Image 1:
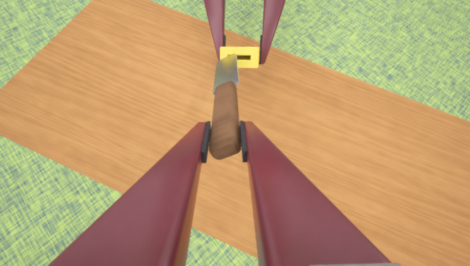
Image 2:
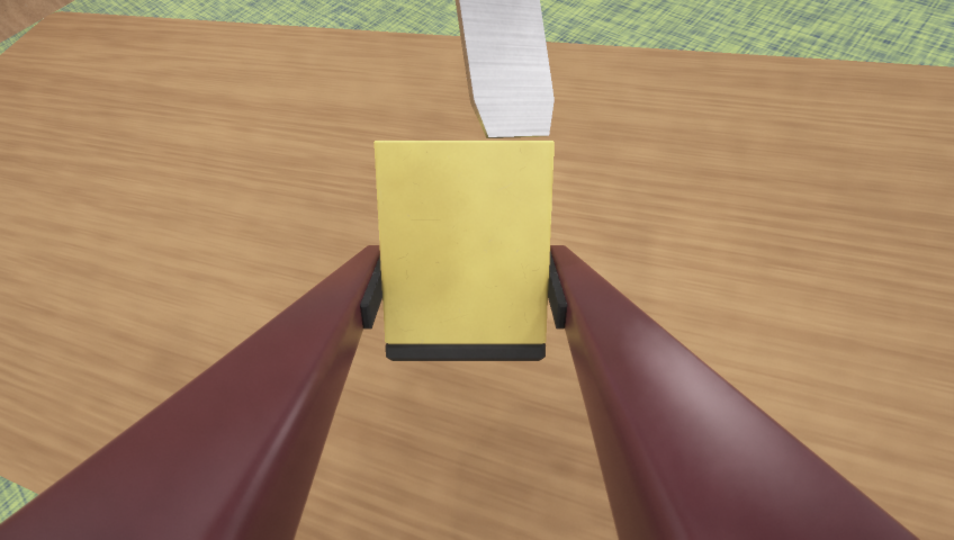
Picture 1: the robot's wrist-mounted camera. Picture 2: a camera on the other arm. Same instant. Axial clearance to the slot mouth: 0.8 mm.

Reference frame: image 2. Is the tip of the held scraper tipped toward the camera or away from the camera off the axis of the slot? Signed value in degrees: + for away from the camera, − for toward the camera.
-14
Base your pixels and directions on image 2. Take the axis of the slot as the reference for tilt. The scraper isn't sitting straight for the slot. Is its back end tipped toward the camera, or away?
Away
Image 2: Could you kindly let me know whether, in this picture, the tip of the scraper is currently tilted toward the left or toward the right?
The tip is tilted toward the right.
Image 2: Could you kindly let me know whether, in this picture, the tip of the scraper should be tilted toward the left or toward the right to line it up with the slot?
The tip should be tilted toward the left.
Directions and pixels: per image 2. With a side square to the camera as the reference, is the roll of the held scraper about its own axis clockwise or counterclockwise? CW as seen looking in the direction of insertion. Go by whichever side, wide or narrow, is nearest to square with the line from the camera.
counterclockwise
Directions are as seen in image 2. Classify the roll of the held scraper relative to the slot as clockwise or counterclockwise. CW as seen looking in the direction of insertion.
counterclockwise
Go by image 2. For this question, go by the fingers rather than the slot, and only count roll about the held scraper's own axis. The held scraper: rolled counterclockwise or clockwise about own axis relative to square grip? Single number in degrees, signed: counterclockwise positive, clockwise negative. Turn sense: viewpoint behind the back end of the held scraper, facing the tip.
+25
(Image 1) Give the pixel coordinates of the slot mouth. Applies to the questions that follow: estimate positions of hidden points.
[239, 57]
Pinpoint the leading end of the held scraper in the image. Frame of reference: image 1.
[226, 57]
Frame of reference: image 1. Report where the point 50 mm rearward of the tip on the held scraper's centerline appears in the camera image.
[226, 76]
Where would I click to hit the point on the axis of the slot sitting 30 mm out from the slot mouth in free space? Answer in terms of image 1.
[235, 59]
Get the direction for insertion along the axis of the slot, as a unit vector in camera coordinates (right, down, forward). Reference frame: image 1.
[0.12, -0.35, 0.93]
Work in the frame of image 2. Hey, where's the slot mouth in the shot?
[465, 140]
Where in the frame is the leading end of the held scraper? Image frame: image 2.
[518, 136]
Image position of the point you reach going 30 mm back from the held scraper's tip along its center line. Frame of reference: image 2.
[499, 3]
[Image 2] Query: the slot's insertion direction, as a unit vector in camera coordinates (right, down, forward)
[0.00, 0.96, 0.26]
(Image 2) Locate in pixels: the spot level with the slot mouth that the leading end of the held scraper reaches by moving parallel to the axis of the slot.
[518, 140]
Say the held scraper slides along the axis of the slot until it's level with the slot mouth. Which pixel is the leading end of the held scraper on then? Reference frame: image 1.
[226, 57]
